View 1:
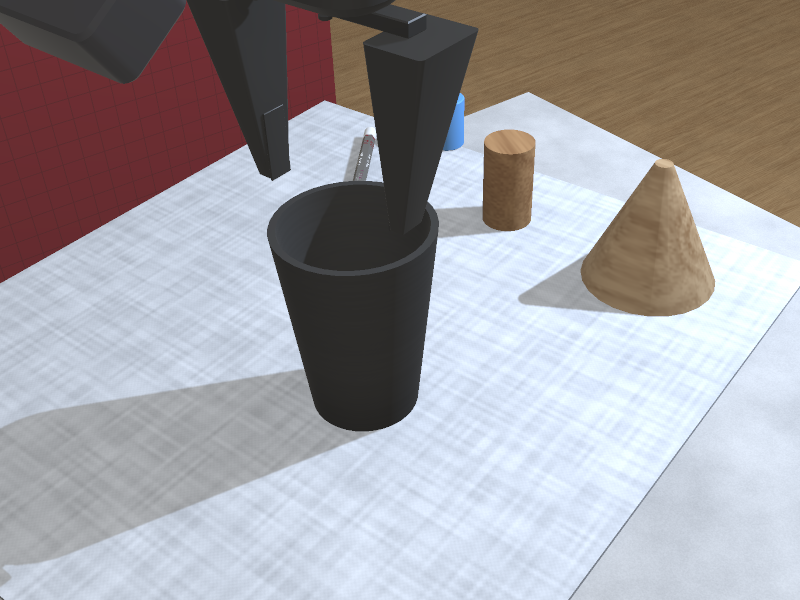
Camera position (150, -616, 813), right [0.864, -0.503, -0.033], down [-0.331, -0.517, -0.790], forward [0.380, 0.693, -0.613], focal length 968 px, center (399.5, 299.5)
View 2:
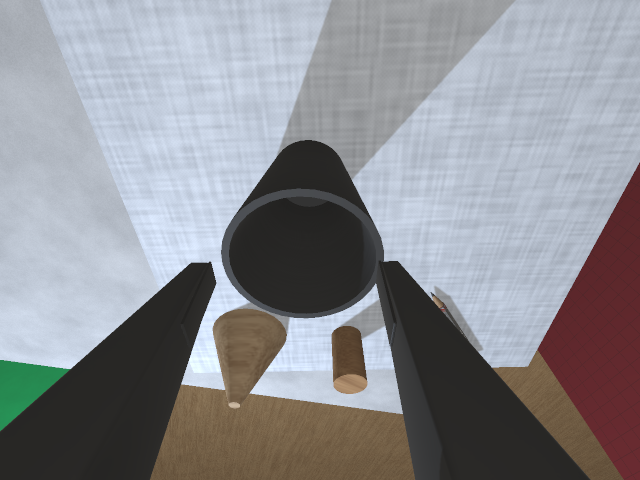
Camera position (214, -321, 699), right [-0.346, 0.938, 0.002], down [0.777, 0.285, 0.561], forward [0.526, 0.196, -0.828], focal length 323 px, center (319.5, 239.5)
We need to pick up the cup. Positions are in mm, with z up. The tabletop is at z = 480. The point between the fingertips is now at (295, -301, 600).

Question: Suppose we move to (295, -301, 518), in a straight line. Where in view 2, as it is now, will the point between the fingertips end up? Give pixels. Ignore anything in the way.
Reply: (303, 185)

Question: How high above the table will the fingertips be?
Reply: 38 mm

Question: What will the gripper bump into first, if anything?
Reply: The cup
